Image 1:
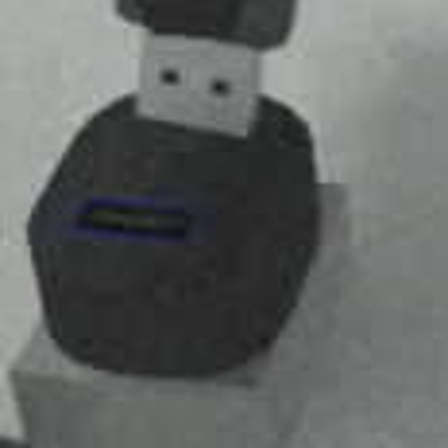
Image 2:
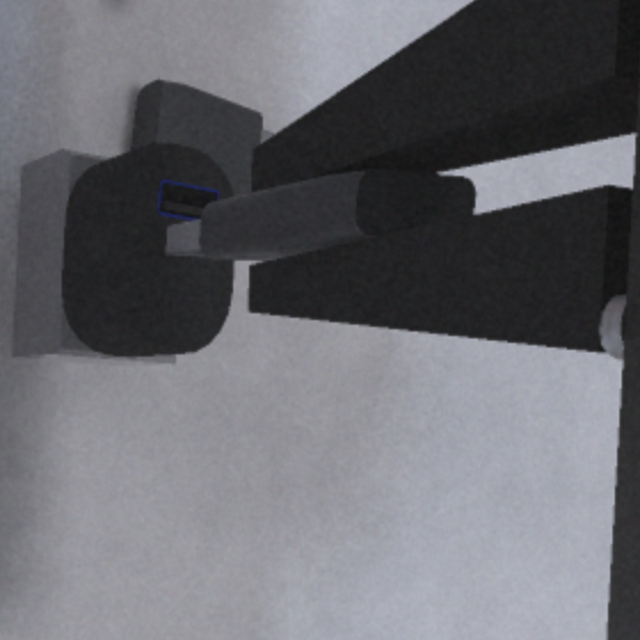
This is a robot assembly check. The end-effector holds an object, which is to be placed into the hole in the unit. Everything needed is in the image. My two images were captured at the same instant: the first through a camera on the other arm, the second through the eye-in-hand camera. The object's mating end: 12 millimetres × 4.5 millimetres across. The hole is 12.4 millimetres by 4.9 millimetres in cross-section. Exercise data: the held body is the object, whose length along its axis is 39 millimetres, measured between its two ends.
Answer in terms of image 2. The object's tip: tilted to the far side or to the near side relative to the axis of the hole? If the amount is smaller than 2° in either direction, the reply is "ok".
far side

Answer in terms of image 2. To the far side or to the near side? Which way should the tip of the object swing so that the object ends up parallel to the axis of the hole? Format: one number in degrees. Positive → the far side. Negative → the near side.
-10

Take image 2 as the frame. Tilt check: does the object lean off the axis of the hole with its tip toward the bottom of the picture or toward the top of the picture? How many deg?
up, 1°

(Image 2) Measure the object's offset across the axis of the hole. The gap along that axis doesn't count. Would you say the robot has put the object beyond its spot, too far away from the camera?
No
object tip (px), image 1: (197, 116)
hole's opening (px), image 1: (134, 220)
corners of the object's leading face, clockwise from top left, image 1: (147, 92), (257, 115), (247, 139), (135, 116)
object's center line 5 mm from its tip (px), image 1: (200, 76)
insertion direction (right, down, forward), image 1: [0.05, 0.80, 0.59]
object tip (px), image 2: (199, 242)
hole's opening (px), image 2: (189, 202)
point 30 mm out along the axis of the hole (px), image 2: (358, 155)
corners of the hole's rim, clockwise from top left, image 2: (161, 181), (218, 192), (216, 222), (159, 212)
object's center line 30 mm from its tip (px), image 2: (353, 216)
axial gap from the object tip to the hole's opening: 8 mm
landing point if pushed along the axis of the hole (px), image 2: (163, 249)
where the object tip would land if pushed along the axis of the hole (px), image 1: (205, 174)

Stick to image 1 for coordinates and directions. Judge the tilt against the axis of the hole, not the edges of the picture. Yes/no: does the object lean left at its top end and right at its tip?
no

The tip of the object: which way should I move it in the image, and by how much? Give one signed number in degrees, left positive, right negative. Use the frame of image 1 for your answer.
-10°
